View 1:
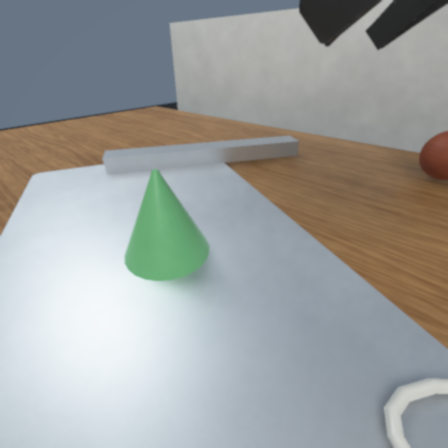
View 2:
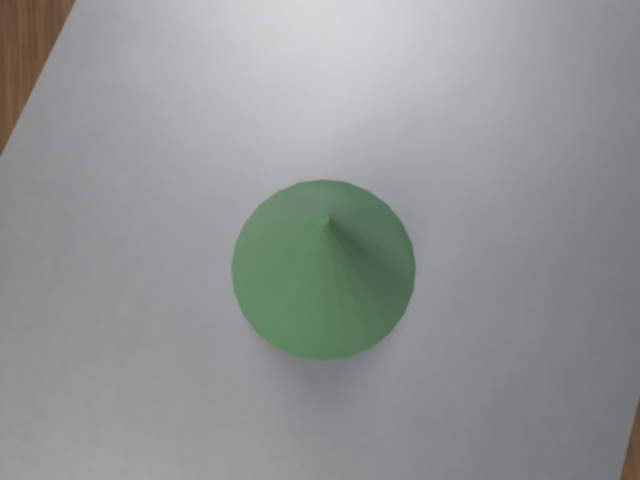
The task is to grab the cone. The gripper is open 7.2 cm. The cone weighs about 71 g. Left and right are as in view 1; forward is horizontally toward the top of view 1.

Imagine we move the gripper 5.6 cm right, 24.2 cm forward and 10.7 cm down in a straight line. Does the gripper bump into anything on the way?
No
